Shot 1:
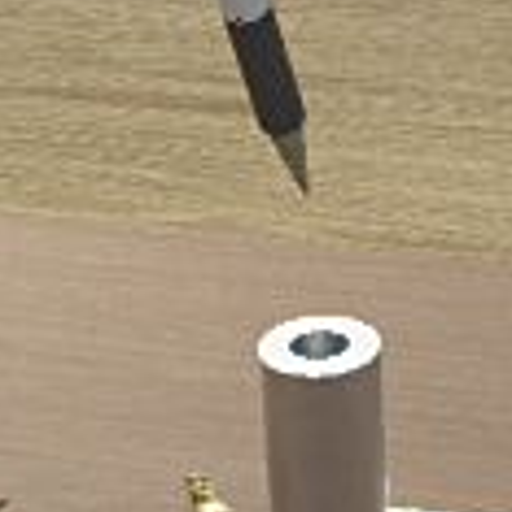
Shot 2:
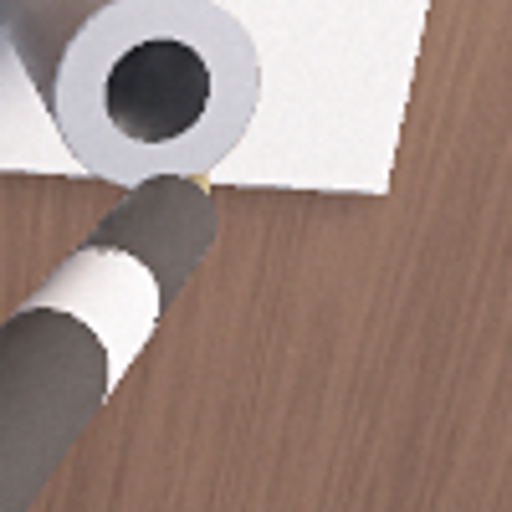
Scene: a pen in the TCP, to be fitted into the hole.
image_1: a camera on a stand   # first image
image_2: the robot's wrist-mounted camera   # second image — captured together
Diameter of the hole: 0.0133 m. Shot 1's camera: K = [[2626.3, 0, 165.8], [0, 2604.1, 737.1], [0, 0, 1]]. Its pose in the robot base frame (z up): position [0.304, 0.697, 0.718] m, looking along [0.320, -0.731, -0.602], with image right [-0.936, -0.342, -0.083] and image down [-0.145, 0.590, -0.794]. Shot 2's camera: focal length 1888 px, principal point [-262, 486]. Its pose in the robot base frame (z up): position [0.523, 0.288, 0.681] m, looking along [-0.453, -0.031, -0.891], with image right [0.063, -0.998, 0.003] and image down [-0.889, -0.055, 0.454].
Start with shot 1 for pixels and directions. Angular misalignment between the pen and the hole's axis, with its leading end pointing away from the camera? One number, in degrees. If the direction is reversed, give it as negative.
21
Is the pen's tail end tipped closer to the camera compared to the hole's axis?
Yes
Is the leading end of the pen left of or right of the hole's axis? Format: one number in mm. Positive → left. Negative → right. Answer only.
0.8
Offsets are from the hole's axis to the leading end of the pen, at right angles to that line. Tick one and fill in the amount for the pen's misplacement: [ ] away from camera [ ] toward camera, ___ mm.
Toward camera, 1.7 mm
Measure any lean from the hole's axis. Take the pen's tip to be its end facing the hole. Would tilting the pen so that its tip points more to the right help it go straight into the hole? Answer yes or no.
no
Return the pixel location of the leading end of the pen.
[307, 195]
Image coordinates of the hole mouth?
[319, 345]
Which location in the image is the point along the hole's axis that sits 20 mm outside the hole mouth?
[314, 260]
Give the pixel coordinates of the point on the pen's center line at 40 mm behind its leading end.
[261, 53]
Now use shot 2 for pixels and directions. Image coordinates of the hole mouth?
[157, 91]
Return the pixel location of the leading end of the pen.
[205, 176]
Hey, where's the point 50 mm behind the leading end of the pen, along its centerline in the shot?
[108, 295]
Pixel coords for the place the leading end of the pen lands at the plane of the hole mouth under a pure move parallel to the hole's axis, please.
[142, 89]
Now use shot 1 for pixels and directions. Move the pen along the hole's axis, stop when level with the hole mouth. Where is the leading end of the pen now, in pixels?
[315, 349]
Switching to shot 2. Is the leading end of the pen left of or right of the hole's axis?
Left
